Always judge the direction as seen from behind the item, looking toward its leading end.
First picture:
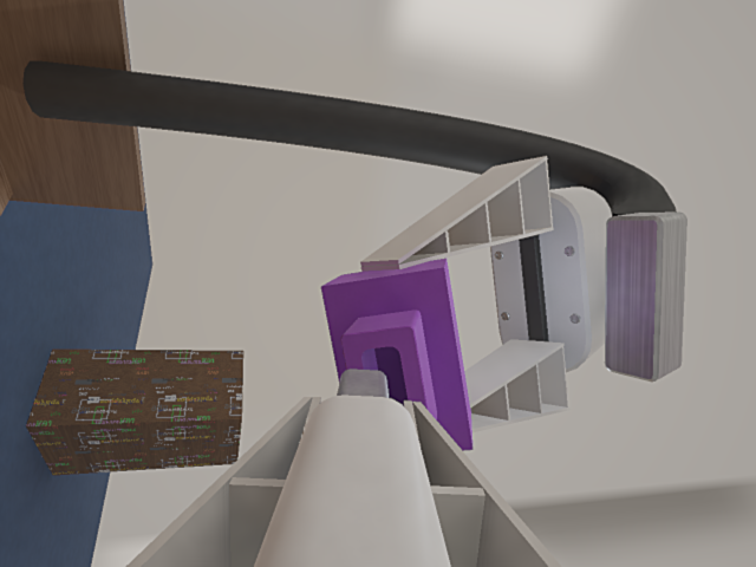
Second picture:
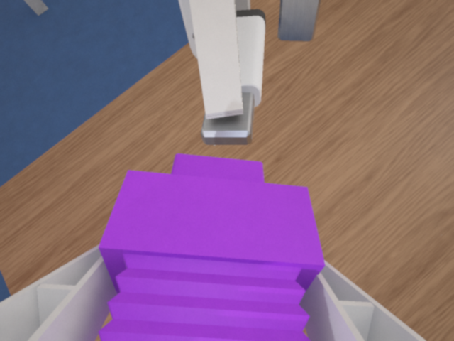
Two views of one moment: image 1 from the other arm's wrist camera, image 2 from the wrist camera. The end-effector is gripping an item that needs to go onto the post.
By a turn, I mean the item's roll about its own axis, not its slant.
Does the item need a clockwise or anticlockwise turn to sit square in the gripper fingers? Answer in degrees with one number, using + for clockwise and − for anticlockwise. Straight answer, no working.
-2
